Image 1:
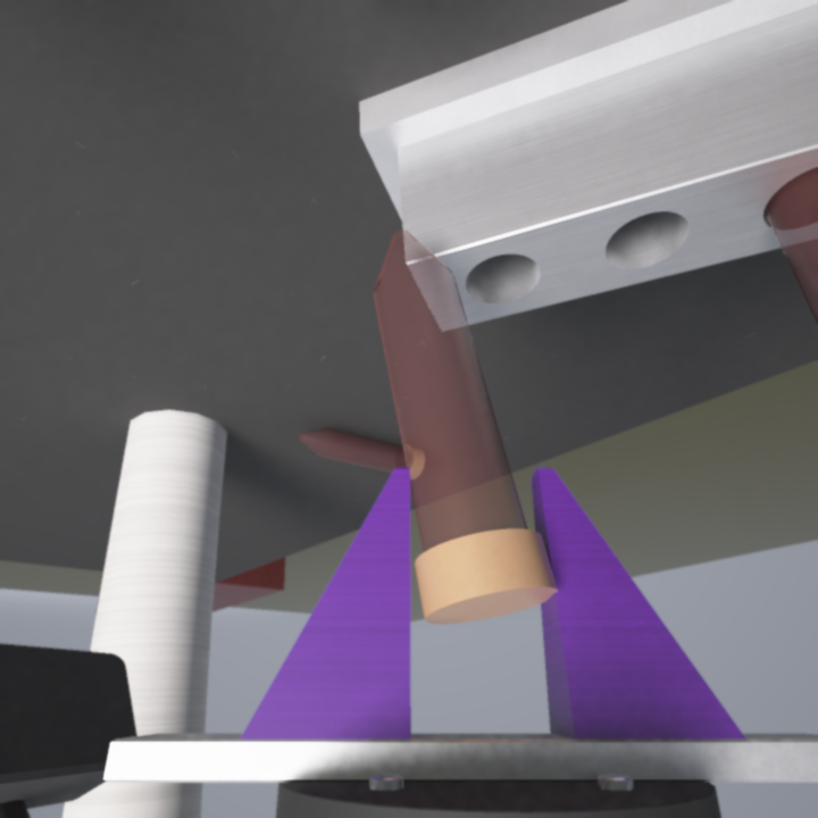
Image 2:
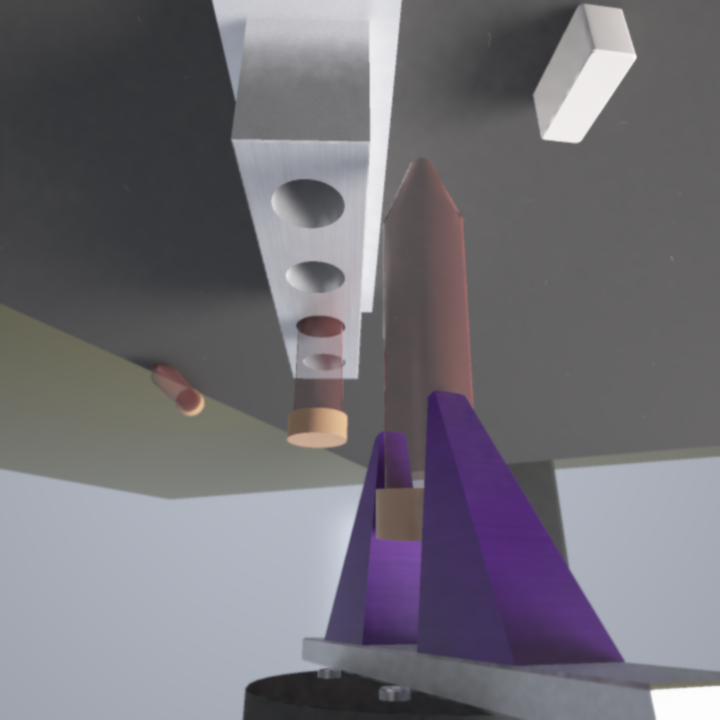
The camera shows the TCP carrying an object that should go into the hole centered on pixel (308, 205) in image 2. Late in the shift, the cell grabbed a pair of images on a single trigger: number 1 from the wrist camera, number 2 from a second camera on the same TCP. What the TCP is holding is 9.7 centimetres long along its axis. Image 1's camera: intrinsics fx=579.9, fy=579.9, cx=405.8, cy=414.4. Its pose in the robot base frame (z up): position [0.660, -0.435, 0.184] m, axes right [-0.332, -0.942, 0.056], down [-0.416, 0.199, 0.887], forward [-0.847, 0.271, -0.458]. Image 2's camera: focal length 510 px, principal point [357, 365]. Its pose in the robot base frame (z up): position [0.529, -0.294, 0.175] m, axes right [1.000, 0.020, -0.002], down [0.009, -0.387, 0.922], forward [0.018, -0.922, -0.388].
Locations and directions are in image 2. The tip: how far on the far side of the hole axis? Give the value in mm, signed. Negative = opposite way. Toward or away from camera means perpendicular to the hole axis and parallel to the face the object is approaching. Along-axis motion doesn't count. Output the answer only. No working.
-20.7
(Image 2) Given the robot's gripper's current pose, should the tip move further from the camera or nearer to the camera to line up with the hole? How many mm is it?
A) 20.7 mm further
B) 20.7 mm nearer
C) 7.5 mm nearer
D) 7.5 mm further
A
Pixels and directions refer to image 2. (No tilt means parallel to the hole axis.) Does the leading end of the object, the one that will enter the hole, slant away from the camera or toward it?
toward
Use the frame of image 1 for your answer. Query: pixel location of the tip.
[402, 237]
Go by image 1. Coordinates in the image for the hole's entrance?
[502, 280]
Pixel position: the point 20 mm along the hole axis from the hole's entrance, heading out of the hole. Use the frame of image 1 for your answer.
[511, 333]
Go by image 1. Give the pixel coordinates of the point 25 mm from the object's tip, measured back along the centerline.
[419, 309]
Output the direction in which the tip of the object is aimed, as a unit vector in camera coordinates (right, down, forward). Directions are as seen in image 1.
[-0.17, -0.86, 0.49]
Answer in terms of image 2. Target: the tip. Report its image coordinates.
[420, 164]
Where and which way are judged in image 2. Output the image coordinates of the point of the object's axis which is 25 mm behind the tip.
[422, 246]
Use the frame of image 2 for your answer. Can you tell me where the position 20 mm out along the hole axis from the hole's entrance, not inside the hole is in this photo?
[305, 258]
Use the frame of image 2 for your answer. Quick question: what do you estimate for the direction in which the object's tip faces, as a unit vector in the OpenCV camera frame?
[0.00, -0.96, 0.27]
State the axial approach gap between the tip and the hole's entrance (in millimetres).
3.5 mm
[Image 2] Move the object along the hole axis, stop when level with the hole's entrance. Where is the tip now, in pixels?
[419, 154]
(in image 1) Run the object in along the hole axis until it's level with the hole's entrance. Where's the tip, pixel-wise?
[401, 228]
